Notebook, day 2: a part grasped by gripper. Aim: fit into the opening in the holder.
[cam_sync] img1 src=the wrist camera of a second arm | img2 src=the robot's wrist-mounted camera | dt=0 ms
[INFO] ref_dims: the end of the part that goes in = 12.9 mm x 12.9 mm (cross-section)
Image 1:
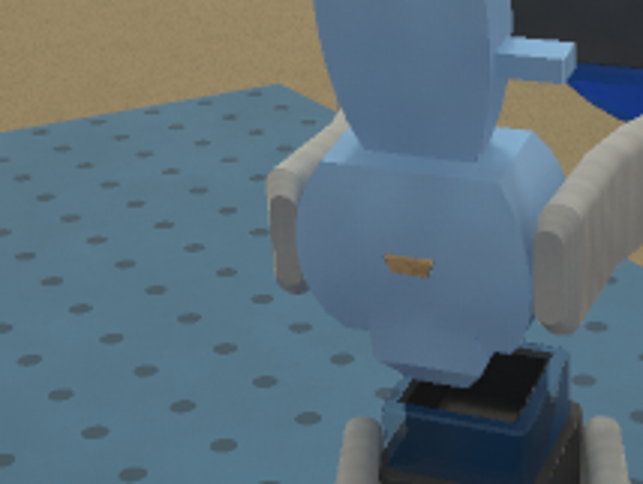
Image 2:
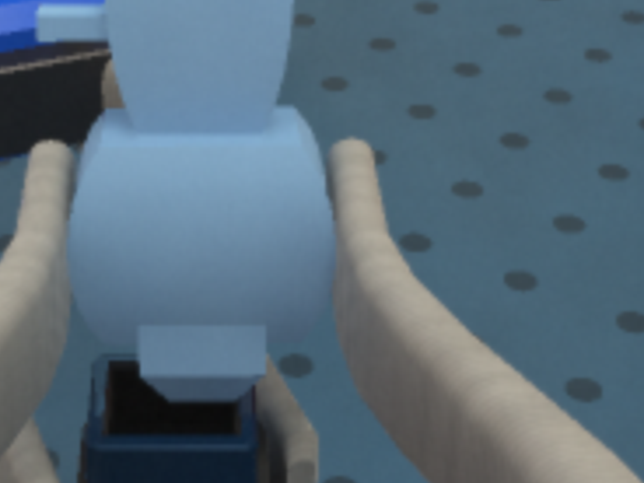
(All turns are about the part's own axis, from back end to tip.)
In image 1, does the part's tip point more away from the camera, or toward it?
away
